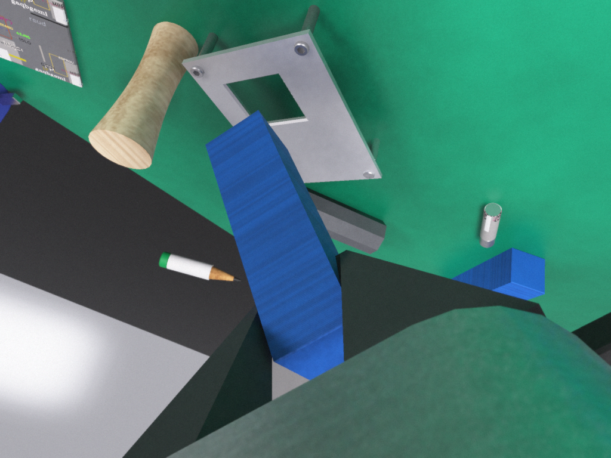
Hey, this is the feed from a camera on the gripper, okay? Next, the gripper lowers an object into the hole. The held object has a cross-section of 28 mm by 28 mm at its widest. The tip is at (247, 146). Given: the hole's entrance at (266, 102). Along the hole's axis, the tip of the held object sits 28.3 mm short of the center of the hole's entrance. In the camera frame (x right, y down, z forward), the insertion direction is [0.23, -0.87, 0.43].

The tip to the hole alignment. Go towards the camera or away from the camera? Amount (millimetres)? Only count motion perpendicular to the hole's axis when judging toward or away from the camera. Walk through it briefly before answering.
Tip at (247, 146), hole at (266, 102)
Gap along the axis ≈ 28.3 mm
Pushed straight in, it lands at (264, 100)
Its miss has a component of 1.8 px towards the camera
Scale that way ≈ 1.33 px/mm
Offset = 1.8 / 1.33 = 1.4 mm
Final answer: 1.4 mm away
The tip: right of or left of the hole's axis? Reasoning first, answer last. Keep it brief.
Tip at (247, 146), hole at (266, 102)
Gap along the axis ≈ 28.3 mm
Pushed straight in, it lands at (264, 100)
Its miss has a component of 2.9 px left
Scale that way ≈ 2.09 px/mm
Offset = 2.9 / 2.09 = 1.4 mm
Final answer: left
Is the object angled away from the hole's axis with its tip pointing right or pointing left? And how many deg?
26 degrees left
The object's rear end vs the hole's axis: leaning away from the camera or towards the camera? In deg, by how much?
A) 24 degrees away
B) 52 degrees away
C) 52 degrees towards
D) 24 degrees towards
D
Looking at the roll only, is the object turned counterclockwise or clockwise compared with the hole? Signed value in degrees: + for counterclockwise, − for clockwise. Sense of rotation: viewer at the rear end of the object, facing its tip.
0
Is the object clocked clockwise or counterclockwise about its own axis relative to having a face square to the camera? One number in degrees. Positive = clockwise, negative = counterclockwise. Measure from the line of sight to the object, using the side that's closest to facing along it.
-14
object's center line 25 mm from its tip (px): (262, 182)
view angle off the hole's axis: 51 degrees
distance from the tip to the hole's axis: 2.0 mm
